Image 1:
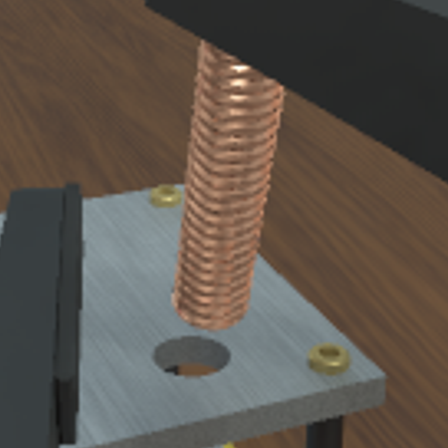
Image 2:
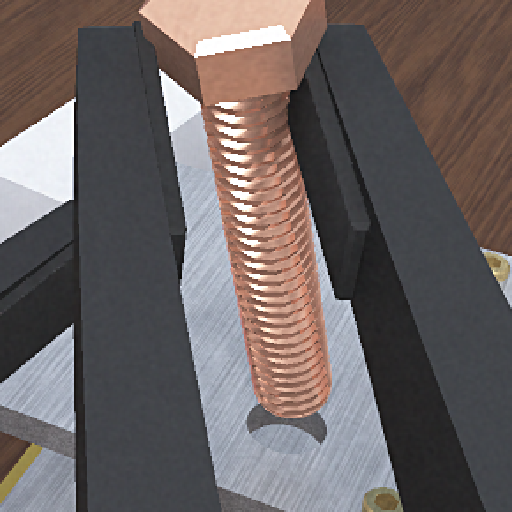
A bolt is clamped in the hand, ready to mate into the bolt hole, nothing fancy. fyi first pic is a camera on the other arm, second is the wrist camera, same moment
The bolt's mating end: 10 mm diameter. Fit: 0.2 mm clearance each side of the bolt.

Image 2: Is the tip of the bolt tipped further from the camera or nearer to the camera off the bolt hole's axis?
Further
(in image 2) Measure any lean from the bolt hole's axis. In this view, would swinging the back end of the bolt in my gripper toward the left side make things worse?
Yes
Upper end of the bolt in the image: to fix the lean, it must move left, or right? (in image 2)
right
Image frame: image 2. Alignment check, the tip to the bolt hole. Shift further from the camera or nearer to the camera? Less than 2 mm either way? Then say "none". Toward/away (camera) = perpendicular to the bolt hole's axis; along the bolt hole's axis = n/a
Further
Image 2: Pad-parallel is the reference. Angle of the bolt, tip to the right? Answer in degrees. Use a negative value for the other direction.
13.1
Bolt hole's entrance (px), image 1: (191, 355)
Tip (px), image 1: (210, 303)
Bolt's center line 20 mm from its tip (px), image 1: (225, 189)
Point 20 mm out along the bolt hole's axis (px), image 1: (193, 218)
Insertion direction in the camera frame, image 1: [-0.03, 0.93, 0.37]
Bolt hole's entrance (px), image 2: (286, 425)
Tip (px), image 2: (293, 386)
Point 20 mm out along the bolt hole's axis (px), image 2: (299, 299)
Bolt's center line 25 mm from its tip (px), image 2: (273, 261)
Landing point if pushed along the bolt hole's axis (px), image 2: (287, 442)
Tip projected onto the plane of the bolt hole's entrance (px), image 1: (208, 364)
